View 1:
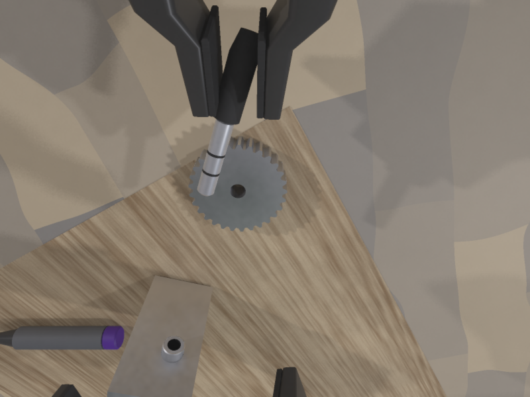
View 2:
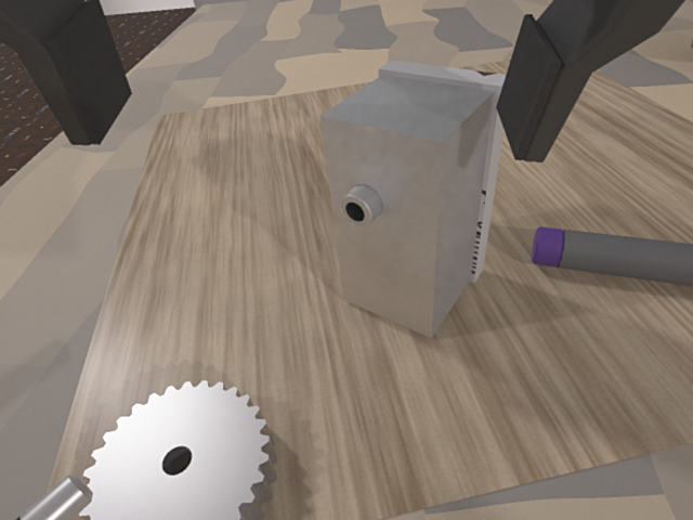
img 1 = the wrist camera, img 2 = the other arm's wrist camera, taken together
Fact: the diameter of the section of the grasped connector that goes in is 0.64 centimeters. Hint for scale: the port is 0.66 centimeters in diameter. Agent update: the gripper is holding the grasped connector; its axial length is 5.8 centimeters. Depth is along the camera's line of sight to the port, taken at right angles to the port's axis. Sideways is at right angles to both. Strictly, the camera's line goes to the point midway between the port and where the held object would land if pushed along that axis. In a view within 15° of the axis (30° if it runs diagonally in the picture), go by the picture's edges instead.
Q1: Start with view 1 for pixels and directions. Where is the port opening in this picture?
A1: (174, 344)
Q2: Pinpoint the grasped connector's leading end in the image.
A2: (205, 192)
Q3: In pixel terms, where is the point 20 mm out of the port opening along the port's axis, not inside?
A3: (180, 317)
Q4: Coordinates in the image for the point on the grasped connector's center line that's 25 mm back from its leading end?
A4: (222, 132)
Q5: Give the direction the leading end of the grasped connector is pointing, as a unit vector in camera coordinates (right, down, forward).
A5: [-0.32, 0.82, 0.48]
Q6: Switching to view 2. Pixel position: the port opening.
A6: (355, 211)
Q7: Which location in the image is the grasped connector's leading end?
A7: (84, 483)
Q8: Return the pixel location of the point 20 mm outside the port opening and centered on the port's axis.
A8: (312, 251)
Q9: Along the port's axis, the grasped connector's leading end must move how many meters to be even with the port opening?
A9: 0.0876 m
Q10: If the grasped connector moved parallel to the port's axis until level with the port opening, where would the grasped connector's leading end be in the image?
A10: (358, 219)
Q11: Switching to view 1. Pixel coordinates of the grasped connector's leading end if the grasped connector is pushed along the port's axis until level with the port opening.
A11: (173, 340)
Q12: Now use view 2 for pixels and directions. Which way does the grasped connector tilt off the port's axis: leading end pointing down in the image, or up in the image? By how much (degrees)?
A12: 2° down
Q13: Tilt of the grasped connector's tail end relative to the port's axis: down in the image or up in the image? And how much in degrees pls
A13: 2° up
